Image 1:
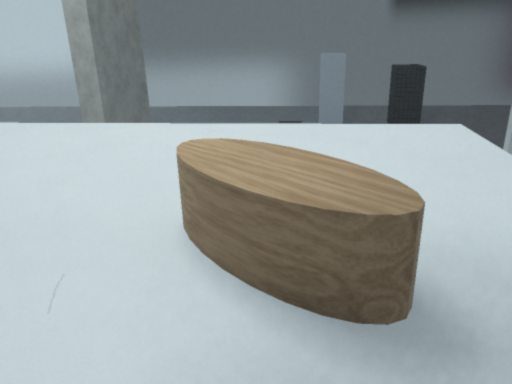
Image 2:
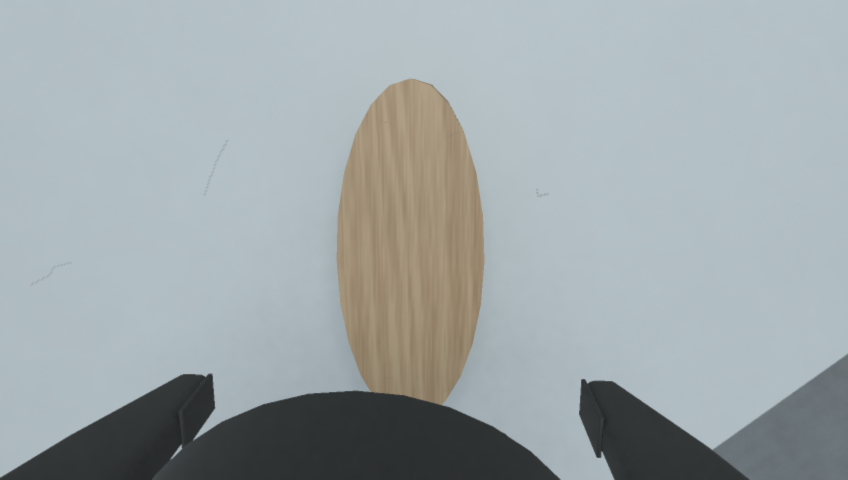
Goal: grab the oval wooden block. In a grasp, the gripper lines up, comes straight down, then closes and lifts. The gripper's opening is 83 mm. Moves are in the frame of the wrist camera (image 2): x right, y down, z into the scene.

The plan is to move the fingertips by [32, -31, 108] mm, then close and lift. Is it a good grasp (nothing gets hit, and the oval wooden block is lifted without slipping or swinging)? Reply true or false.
false
